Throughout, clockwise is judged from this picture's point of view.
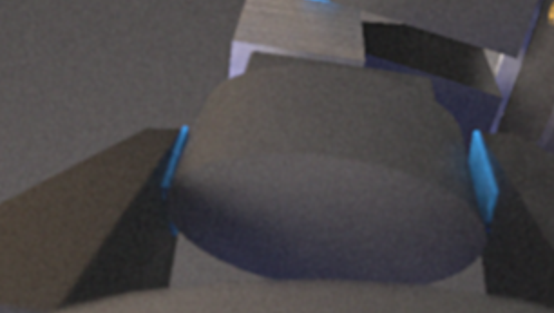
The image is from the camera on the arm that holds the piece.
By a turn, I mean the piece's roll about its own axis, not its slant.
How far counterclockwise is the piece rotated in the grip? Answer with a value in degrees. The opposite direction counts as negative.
-8
